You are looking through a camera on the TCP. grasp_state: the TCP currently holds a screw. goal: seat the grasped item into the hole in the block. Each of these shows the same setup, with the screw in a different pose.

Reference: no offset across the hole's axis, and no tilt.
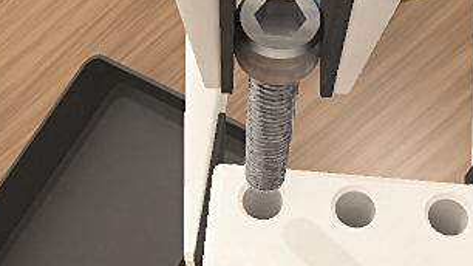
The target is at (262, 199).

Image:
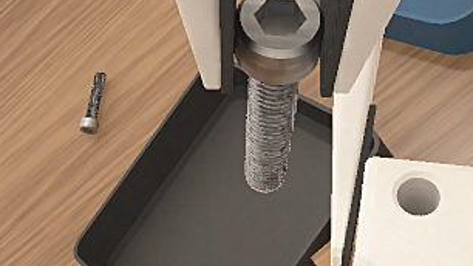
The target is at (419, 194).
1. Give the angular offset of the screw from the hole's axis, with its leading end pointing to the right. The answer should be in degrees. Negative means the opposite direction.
-6
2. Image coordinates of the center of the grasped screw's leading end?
(265, 175)

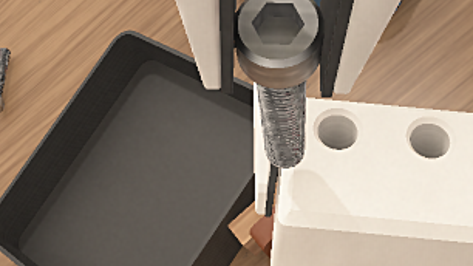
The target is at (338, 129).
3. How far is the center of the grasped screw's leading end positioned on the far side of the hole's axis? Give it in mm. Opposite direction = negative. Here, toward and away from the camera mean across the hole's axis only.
-10.7
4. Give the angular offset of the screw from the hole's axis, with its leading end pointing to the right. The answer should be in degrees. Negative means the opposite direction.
4
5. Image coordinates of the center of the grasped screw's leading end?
(285, 150)

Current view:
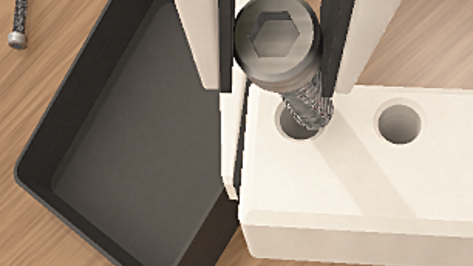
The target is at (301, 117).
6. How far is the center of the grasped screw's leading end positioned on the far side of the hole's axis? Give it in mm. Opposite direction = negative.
1.1
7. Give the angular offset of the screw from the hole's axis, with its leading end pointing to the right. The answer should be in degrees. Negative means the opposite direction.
8
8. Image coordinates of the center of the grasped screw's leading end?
(314, 110)

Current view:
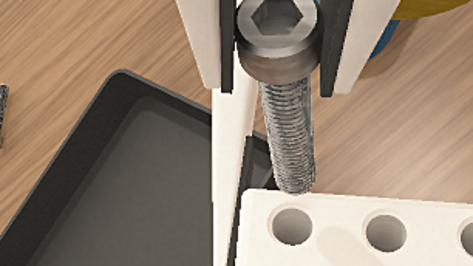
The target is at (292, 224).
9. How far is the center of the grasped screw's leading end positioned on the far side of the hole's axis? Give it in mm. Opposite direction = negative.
4.6
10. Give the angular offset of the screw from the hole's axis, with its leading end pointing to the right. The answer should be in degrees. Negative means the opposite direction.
6
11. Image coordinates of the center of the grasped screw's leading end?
(295, 178)

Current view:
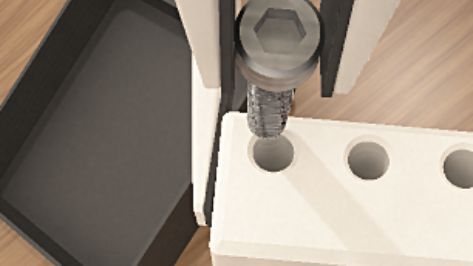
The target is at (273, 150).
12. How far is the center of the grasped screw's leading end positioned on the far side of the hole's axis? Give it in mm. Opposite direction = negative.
4.5
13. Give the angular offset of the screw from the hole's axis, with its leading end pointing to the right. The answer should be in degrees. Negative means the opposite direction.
-1
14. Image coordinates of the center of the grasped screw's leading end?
(266, 120)
